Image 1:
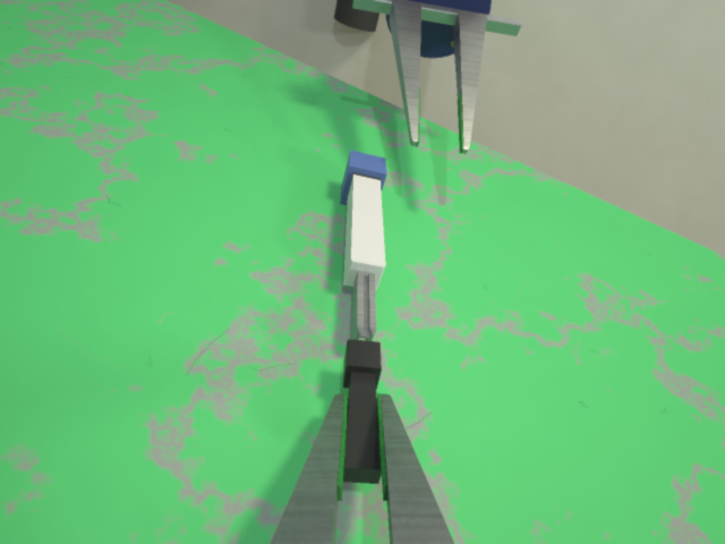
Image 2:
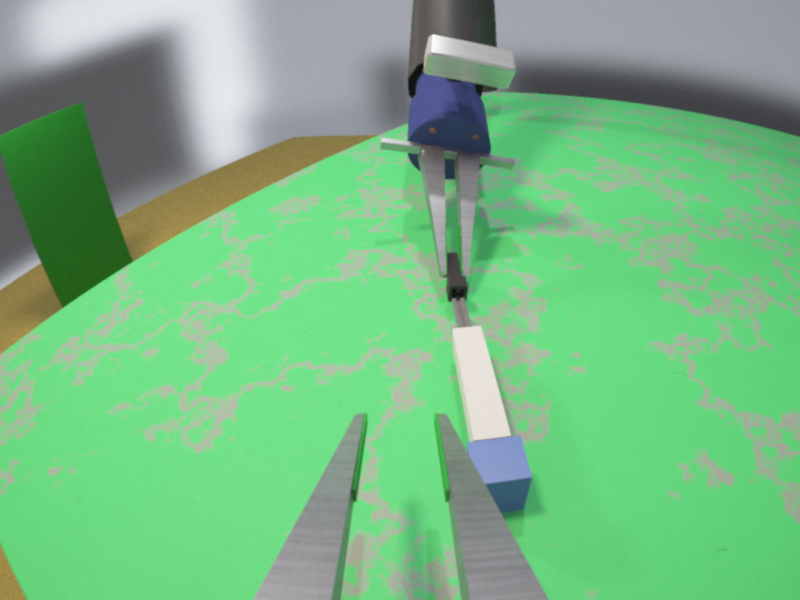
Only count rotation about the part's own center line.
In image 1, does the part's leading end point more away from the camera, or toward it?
Away
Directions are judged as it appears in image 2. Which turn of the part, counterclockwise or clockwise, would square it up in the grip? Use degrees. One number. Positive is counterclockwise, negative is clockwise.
-8
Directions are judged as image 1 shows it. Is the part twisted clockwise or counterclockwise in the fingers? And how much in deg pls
8° clockwise
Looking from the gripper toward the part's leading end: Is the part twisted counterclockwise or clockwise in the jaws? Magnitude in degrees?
8° clockwise
